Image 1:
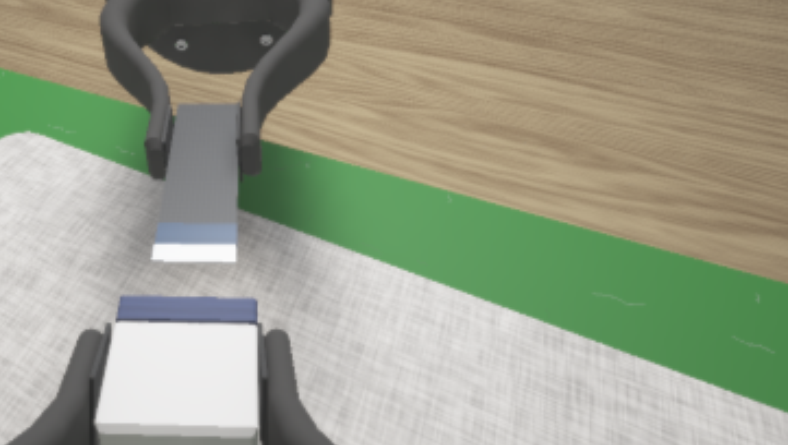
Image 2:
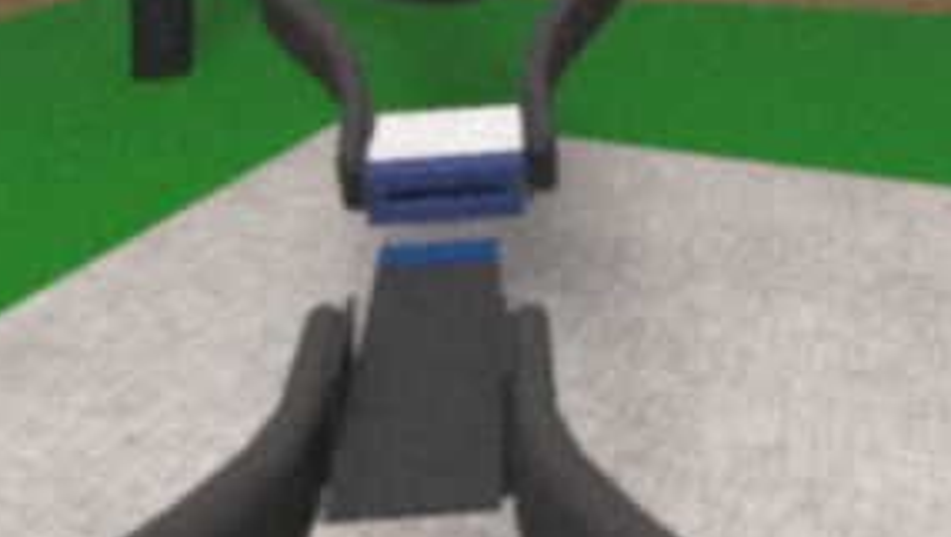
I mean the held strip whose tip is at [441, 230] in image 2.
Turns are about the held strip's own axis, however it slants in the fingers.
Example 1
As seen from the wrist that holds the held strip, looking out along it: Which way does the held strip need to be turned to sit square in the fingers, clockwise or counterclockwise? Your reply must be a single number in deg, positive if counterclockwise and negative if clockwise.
-4

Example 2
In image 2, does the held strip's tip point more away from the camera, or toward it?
Away

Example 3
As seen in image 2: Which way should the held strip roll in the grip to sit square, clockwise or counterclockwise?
Clockwise

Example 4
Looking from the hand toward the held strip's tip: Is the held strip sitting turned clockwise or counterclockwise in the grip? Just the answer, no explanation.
Counterclockwise
